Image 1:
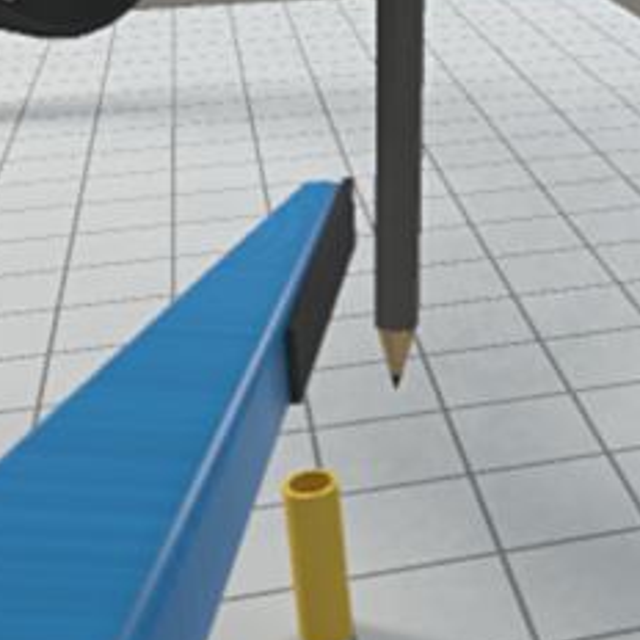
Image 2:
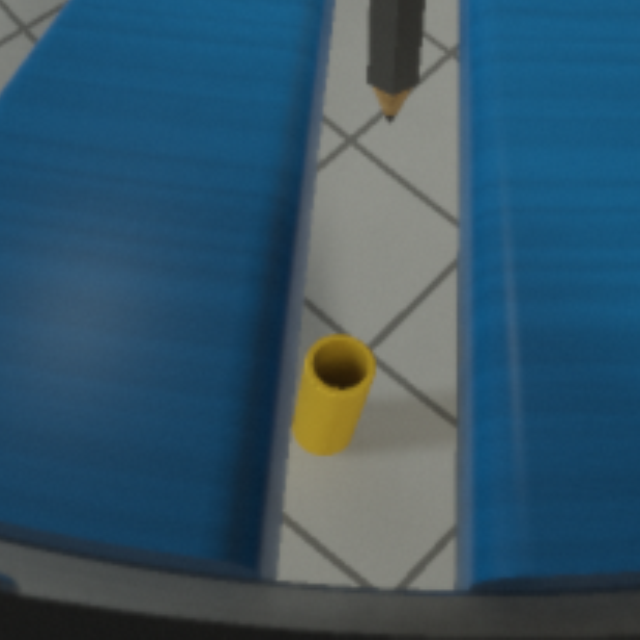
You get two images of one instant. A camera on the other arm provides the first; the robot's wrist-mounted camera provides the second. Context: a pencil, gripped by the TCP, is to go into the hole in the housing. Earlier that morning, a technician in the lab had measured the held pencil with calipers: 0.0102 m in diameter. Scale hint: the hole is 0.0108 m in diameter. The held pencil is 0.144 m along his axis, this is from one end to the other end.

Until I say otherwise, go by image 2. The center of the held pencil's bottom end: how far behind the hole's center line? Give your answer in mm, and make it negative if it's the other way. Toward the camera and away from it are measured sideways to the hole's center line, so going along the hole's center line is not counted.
34.9

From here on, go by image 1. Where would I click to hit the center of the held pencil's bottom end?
(395, 387)

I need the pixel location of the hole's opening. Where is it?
(310, 482)

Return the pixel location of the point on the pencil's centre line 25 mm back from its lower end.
(397, 277)

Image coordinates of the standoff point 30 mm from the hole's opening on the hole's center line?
(298, 370)

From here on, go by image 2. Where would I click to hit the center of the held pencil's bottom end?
(390, 120)

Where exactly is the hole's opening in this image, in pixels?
(340, 364)

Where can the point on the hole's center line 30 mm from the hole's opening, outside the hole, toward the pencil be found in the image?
(357, 304)

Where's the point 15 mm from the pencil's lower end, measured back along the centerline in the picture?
(393, 71)

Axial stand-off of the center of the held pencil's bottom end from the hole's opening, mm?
36.9 mm

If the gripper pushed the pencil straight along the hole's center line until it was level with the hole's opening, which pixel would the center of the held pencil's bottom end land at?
(367, 215)

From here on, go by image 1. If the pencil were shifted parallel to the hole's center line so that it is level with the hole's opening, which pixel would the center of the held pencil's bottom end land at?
(407, 533)
